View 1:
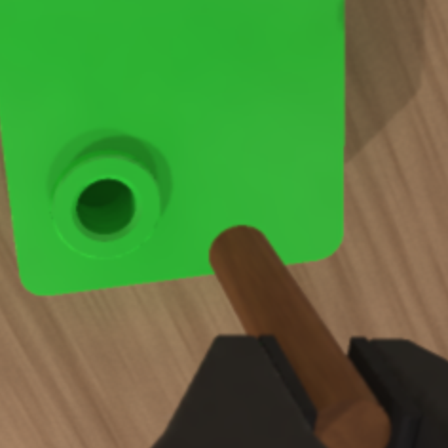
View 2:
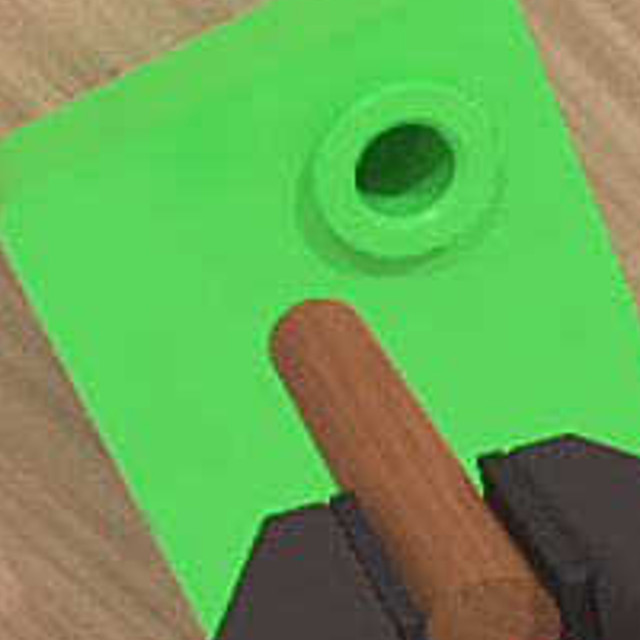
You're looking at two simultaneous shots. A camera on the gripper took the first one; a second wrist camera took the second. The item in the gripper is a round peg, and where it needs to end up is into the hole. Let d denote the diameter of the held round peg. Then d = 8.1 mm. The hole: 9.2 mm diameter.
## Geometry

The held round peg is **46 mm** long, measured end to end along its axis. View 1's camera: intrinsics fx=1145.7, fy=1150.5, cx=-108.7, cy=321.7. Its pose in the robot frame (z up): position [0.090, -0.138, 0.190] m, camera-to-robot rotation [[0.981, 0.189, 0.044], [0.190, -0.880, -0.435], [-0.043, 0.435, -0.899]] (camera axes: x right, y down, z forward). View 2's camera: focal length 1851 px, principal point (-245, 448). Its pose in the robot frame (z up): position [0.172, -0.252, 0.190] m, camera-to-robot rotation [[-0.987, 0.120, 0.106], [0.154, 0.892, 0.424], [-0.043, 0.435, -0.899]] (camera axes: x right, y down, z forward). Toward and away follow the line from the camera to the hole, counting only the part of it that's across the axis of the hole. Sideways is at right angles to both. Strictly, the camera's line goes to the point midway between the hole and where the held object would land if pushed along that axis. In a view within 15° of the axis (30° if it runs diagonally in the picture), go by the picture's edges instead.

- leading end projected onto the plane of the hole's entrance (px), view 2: (259, 247)
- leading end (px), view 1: (239, 253)
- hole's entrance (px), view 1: (106, 208)
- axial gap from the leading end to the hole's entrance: 23.5 mm
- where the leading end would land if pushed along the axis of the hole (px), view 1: (203, 194)
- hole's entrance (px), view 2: (407, 174)
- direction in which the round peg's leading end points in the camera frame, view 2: [0.04, -0.44, 0.90]
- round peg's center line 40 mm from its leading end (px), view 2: (460, 582)
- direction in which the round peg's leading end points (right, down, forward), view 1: [0.04, -0.44, 0.90]
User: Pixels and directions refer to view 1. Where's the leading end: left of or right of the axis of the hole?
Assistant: right
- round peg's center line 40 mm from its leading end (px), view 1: (328, 402)
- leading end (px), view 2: (316, 342)
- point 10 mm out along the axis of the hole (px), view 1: (115, 232)
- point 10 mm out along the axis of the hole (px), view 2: (438, 208)
